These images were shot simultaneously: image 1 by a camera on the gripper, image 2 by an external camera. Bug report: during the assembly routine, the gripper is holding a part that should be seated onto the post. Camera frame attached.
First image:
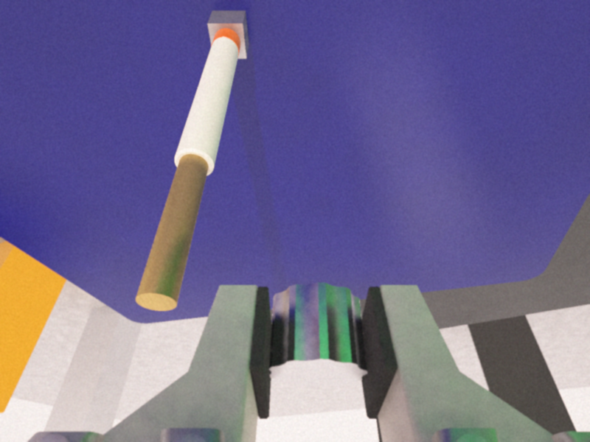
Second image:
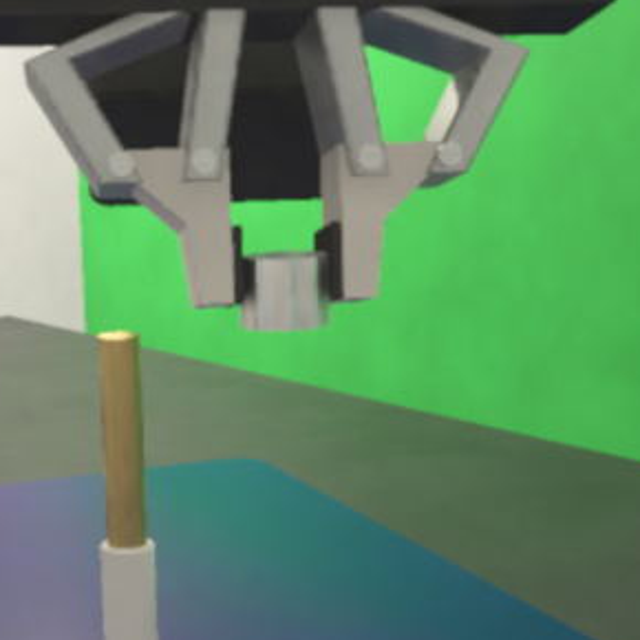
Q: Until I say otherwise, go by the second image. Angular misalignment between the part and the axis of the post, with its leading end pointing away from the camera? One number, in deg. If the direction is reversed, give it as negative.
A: +1
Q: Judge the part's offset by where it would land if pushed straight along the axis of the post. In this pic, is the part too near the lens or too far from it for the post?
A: Too far
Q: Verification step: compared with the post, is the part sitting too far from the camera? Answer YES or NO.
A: YES
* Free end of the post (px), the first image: (156, 302)
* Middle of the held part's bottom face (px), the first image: (315, 303)
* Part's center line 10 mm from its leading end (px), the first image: (316, 355)
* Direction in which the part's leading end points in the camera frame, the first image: [0.02, -0.78, 0.62]
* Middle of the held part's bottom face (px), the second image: (284, 324)
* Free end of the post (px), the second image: (119, 335)
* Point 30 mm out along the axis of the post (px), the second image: (112, 173)
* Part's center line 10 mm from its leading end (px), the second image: (283, 272)
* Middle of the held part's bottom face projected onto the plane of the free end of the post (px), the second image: (284, 328)
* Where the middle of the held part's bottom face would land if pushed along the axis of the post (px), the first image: (315, 300)
